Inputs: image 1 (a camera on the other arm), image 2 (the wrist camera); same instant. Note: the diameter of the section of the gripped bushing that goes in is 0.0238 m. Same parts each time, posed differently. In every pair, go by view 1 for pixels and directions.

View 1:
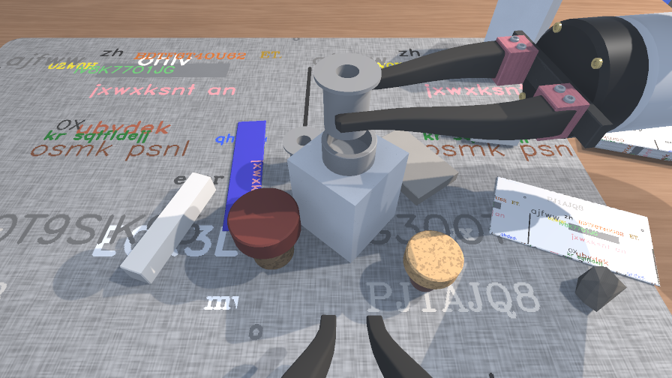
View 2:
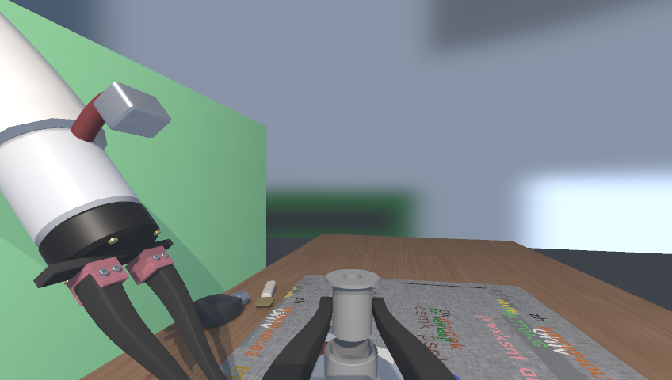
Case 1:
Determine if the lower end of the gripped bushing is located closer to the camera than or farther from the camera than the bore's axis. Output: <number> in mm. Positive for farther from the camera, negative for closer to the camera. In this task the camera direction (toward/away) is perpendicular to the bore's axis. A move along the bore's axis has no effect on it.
0.1
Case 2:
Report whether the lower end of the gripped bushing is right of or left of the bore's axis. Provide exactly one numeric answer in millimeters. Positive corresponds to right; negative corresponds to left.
-2.1

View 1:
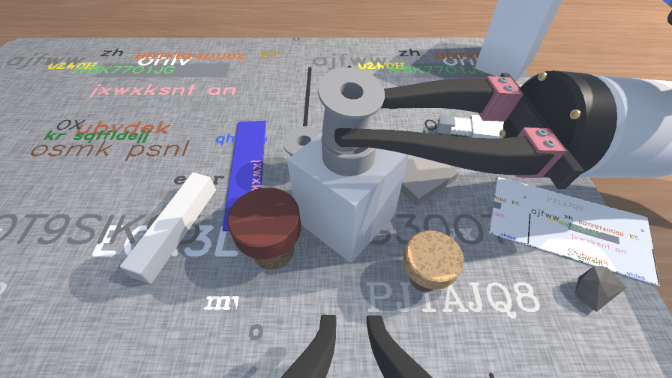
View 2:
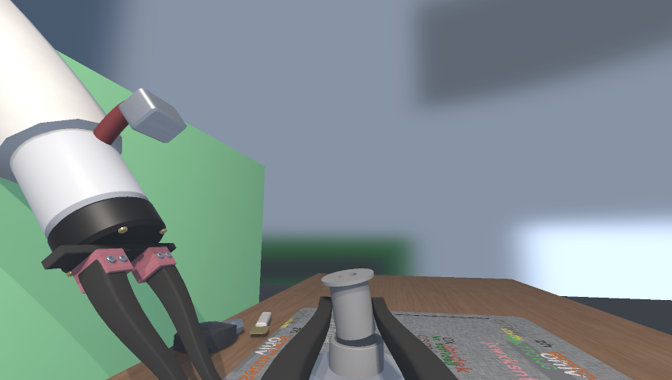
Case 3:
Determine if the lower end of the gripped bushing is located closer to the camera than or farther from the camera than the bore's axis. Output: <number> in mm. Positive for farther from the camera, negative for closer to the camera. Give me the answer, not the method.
-0.5
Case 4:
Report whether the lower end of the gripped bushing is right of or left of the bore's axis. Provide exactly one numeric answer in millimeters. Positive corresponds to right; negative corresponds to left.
-3.5

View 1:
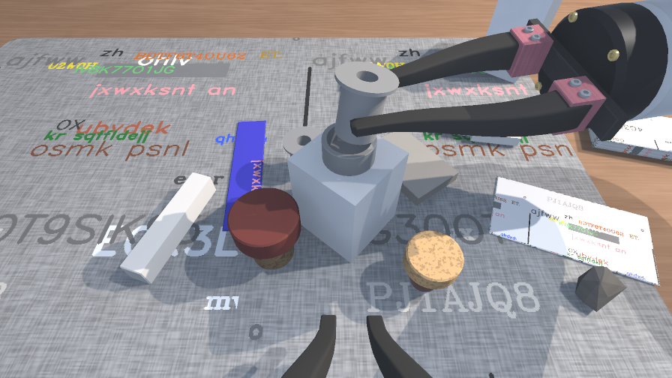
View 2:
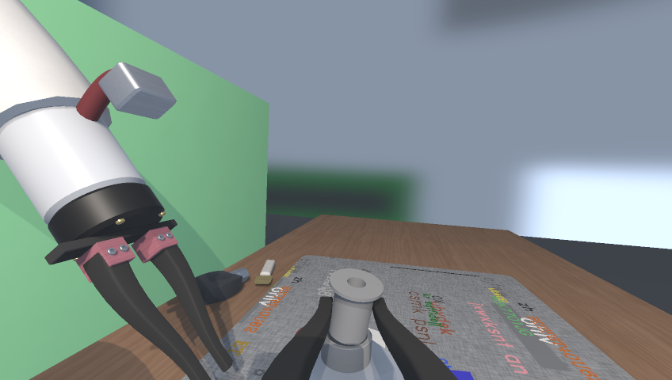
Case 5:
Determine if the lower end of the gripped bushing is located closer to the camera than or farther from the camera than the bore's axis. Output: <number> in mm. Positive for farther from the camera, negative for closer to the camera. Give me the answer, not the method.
0.9
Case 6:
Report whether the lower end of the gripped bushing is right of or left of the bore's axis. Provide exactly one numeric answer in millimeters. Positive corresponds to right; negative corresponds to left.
3.4

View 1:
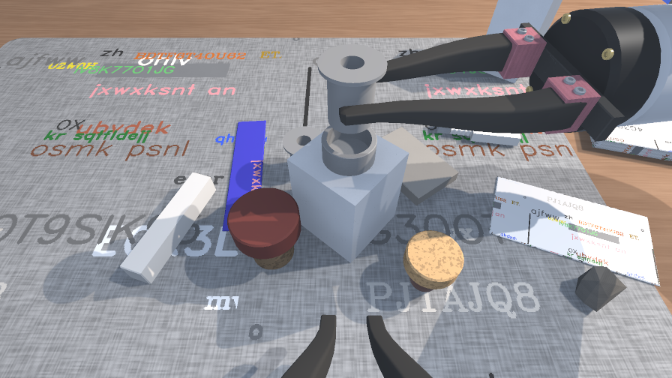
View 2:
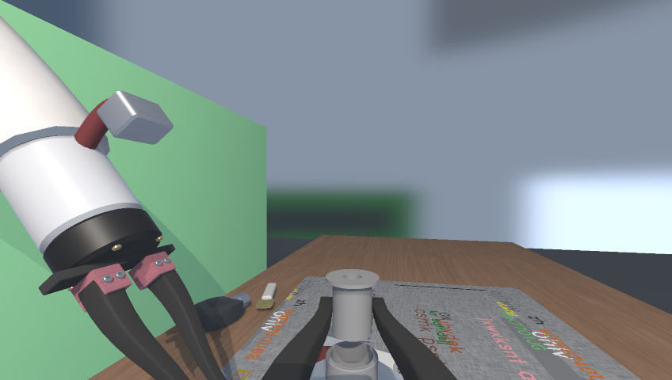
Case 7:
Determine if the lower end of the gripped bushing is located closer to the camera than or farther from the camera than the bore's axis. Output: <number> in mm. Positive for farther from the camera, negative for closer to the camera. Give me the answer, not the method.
0.0
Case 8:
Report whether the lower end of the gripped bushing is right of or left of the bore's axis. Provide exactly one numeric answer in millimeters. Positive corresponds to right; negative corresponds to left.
0.0
